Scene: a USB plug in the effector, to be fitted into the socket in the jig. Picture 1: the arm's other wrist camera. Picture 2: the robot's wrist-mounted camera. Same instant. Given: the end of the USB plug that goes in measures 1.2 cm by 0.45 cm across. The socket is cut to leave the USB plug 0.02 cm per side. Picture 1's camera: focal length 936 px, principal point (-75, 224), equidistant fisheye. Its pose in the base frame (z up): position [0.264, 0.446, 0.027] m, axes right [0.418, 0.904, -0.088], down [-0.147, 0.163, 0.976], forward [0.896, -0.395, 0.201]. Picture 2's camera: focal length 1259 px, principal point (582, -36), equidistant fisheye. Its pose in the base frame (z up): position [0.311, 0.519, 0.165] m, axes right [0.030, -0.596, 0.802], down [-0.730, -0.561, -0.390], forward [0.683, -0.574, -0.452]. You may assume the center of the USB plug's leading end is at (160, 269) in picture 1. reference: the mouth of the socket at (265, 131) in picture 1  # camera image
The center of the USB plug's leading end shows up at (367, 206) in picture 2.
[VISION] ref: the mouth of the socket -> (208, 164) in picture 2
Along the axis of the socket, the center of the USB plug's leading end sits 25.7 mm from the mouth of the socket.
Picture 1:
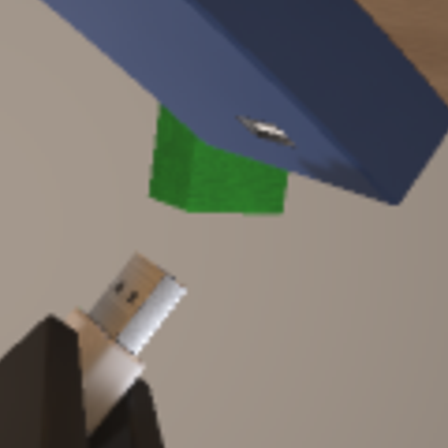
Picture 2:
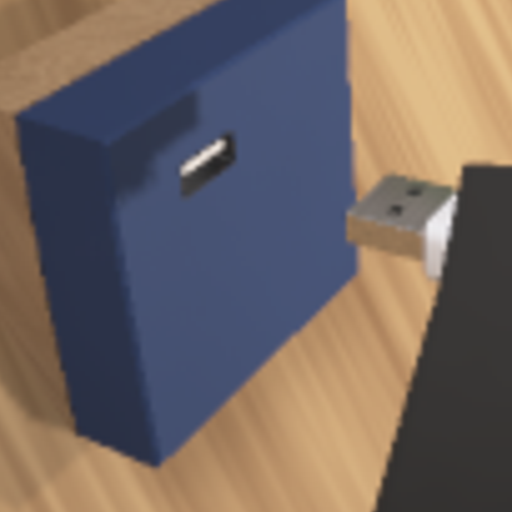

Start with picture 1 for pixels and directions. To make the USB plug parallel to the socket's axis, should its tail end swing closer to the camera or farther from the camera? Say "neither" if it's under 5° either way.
neither
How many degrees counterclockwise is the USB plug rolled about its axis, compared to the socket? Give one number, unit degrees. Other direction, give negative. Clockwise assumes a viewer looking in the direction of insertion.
0
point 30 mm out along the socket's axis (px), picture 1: (143, 293)
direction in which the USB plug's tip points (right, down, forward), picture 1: [0.60, -0.79, -0.08]
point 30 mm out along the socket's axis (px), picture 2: (396, 214)
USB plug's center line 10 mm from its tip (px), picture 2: (436, 223)
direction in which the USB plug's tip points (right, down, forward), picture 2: [-0.93, -0.14, 0.33]
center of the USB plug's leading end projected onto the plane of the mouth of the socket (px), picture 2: (209, 163)
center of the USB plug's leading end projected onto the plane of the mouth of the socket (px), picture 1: (264, 130)
